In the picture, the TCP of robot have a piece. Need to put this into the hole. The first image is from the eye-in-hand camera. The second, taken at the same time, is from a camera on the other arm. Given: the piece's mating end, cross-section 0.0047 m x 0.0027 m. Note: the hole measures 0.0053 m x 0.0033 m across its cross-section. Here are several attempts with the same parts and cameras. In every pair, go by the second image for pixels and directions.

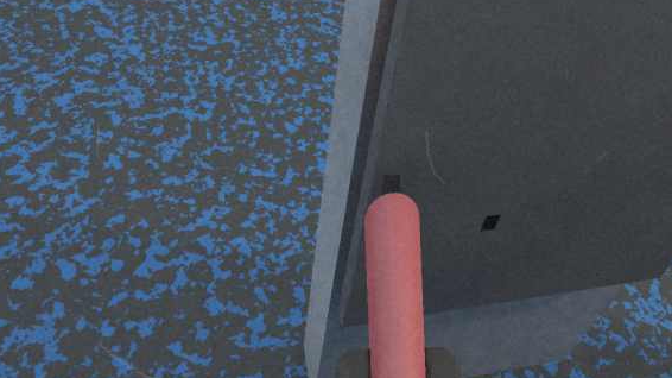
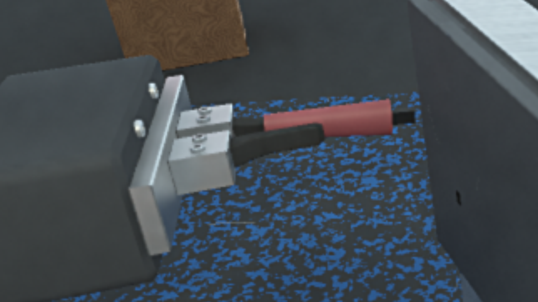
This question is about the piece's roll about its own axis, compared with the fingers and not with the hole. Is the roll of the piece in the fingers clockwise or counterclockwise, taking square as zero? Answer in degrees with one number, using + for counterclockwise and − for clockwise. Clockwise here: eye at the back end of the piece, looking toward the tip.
-6

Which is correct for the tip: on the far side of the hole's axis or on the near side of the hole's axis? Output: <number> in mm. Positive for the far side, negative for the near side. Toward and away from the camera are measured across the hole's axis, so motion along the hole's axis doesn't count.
10

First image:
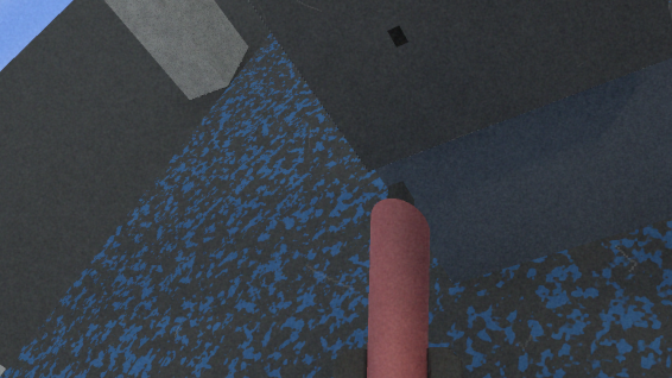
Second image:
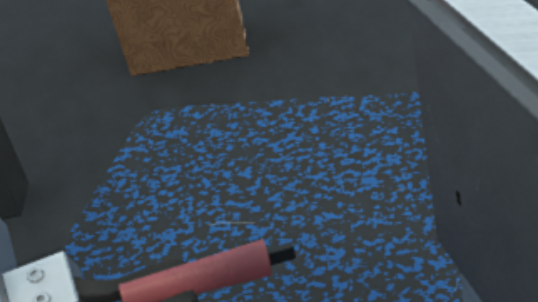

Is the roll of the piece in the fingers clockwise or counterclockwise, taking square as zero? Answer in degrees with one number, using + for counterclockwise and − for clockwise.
26

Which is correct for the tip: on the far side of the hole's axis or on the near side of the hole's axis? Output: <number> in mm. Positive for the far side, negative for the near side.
-1

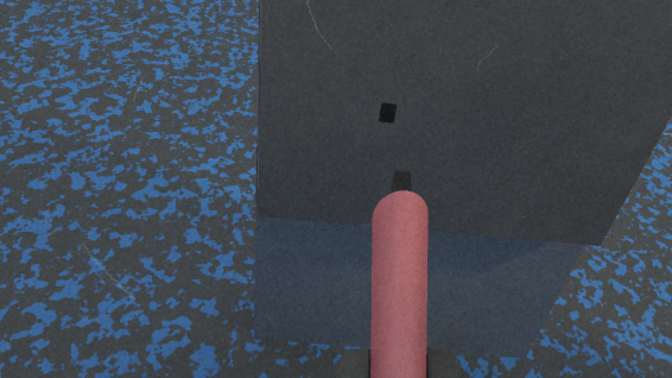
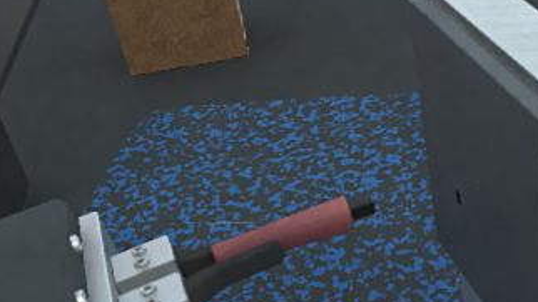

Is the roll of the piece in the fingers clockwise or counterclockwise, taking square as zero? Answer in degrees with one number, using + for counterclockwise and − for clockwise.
-10

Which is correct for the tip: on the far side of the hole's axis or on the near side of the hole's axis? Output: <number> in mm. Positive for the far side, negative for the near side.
-5
